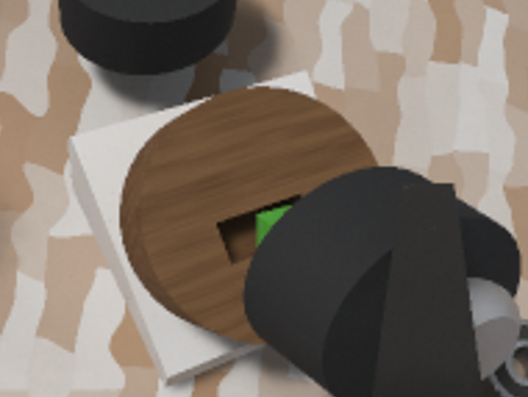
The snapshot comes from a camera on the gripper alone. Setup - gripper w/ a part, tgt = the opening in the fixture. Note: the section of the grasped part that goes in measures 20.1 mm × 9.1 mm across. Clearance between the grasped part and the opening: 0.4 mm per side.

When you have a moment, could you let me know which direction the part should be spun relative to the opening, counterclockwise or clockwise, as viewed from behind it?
Counterclockwise

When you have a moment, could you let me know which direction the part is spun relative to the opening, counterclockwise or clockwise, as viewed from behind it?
Clockwise

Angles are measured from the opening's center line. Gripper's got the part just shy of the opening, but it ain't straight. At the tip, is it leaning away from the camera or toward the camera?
Toward

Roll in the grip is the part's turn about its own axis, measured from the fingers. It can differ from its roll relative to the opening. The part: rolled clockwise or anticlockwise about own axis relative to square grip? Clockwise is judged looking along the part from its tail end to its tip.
clockwise
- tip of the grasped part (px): [296, 222]
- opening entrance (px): [266, 228]
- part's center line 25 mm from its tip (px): [371, 275]
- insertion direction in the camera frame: [-0.47, -0.08, 0.88]
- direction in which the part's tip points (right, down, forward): [-0.66, -0.47, 0.59]
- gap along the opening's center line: 18.8 mm
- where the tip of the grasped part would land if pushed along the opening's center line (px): [268, 224]
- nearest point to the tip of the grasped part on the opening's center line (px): [294, 227]
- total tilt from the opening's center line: 30°
